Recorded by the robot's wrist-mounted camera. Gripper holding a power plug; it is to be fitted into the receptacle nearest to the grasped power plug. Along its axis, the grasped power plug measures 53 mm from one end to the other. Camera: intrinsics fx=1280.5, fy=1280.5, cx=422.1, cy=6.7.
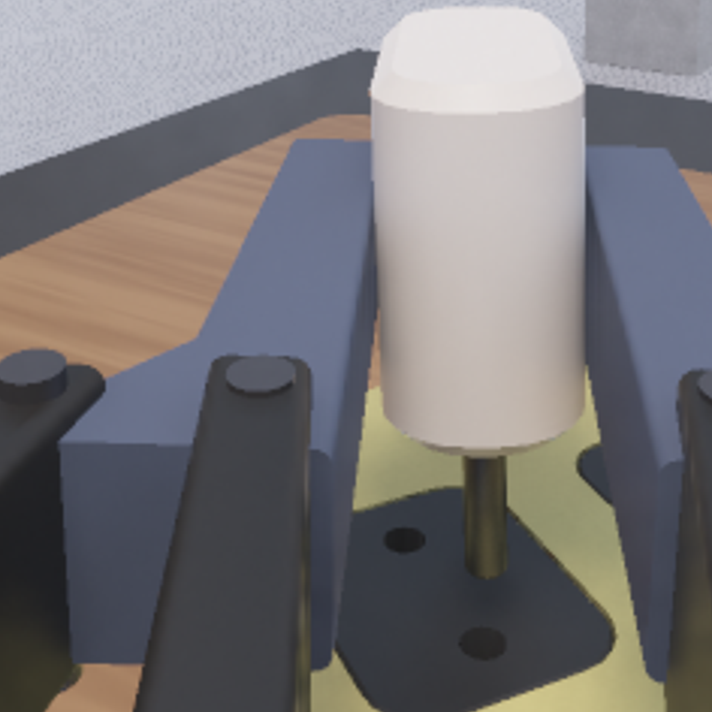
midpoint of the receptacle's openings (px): (441, 588)
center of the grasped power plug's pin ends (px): (484, 515)
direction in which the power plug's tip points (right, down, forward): [0.03, 0.98, 0.18]
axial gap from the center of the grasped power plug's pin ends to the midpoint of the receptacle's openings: 7 mm
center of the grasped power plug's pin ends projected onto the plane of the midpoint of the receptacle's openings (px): (483, 572)
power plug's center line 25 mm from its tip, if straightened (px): (486, 301)

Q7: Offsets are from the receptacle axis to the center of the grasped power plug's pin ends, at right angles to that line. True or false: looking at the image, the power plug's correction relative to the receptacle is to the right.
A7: False

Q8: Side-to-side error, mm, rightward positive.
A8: 5 mm

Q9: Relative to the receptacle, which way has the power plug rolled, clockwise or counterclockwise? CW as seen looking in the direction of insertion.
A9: clockwise

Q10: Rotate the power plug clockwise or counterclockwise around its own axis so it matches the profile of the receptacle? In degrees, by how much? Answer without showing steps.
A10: 27.2° counterclockwise

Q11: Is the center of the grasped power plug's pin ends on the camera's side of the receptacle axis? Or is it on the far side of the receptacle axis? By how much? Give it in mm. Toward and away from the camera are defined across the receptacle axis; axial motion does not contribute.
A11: 3 mm to the far side

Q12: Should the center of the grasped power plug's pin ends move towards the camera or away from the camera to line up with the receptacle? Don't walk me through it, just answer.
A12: towards

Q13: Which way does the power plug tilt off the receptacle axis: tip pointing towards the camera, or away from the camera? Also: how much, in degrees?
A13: 1.1° towards

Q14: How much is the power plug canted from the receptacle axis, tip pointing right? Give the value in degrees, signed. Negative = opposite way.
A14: 1.5

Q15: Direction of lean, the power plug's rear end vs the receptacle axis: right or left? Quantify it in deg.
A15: 1.5° left
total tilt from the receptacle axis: 1.9°
